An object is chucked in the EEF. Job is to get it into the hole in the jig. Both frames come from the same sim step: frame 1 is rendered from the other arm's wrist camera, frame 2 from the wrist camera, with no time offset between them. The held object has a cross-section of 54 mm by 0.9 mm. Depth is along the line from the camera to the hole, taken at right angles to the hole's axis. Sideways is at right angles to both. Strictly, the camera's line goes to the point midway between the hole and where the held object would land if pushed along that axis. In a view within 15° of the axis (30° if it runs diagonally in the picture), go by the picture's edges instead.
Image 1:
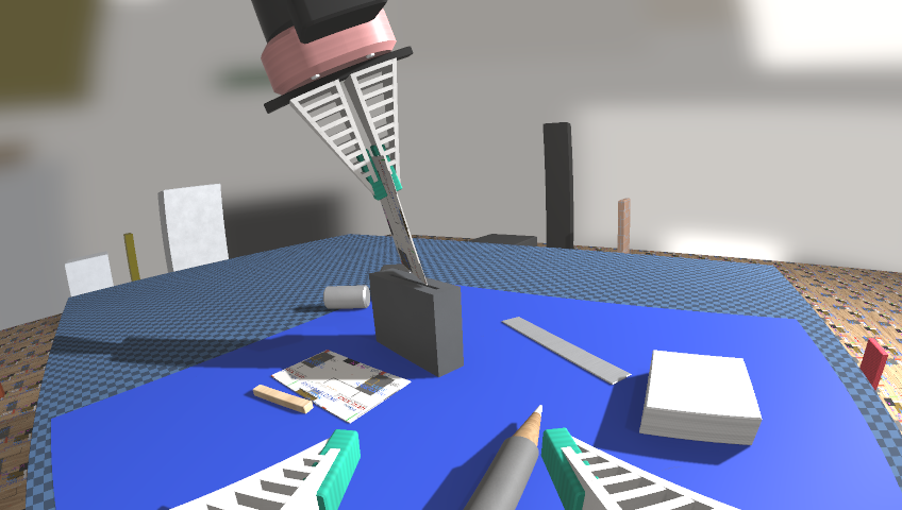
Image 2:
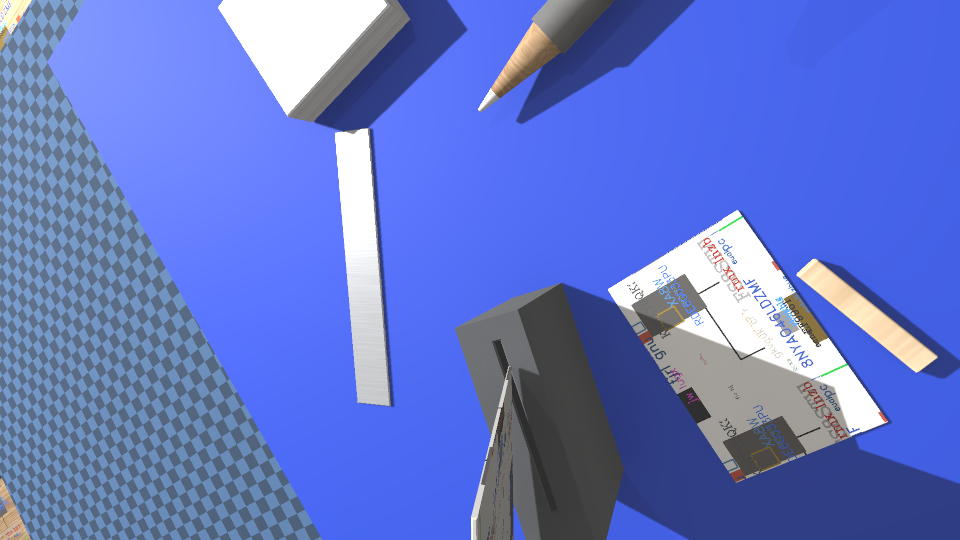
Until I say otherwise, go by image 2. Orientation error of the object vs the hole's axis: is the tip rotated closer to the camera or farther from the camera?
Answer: Farther

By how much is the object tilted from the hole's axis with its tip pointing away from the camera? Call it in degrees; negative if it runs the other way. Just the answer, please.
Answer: 12

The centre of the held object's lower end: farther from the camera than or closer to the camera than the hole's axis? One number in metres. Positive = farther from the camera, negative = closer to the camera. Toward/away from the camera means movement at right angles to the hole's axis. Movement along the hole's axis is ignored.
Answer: 0.0084

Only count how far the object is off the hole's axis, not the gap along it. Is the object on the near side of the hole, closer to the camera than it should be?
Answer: No

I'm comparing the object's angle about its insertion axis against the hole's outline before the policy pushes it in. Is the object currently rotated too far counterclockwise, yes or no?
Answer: No.

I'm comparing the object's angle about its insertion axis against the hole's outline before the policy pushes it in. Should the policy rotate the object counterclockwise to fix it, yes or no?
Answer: Yes.
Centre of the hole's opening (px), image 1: (412, 281)
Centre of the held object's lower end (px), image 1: (413, 273)
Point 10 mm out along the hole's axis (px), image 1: (411, 267)
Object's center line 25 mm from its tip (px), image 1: (402, 241)
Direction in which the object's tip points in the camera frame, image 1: [0.27, 0.90, 0.34]
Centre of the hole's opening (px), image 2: (525, 426)
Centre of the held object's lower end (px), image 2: (511, 452)
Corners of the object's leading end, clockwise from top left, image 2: (508, 370), (511, 370), (513, 532), (510, 532)
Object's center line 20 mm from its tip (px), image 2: (507, 482)
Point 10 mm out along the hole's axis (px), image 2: (515, 440)
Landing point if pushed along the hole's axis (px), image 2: (514, 447)
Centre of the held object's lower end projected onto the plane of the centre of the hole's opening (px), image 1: (414, 277)

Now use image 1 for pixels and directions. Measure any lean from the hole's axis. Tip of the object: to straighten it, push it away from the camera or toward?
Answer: Toward

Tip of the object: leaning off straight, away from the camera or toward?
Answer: Away
